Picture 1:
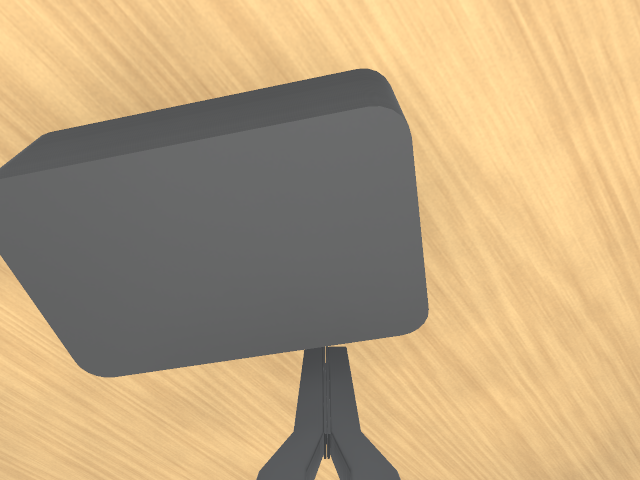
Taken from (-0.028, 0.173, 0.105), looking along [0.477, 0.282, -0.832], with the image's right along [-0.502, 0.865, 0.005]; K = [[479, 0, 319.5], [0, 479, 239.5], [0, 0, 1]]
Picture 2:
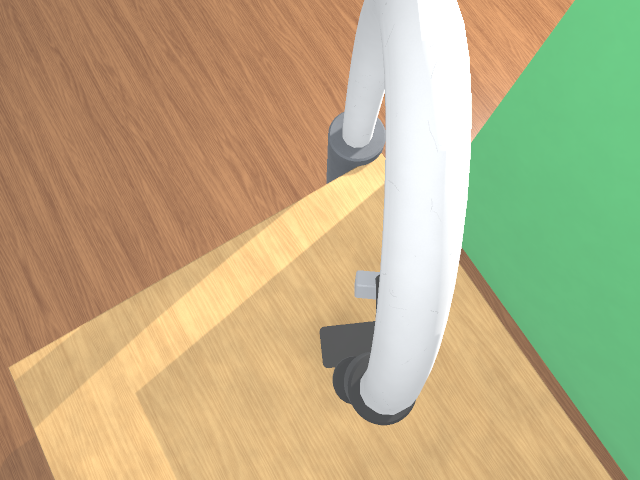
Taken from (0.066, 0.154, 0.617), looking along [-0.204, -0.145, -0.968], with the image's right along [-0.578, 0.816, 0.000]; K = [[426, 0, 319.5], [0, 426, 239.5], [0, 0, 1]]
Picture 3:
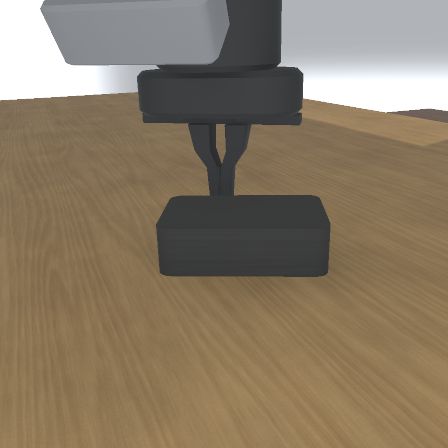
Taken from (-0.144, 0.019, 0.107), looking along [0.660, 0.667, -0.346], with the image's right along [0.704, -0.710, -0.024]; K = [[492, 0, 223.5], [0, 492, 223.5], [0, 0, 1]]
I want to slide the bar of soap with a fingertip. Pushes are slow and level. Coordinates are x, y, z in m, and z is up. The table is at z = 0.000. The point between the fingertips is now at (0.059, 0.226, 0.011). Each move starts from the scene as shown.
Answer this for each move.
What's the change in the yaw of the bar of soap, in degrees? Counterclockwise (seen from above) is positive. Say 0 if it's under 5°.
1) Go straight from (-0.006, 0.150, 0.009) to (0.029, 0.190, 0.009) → -16
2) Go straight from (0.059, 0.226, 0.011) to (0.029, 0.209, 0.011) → 20
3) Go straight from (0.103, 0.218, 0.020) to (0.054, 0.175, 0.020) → -22
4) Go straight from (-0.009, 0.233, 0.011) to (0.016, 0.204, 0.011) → 0
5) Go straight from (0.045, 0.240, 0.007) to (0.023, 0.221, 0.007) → 16
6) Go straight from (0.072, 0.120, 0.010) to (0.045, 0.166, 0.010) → 0
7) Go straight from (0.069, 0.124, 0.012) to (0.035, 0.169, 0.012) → -13
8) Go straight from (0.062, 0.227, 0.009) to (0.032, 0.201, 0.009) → 14
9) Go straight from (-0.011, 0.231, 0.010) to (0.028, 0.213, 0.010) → -16
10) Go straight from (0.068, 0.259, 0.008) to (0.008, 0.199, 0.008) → 38
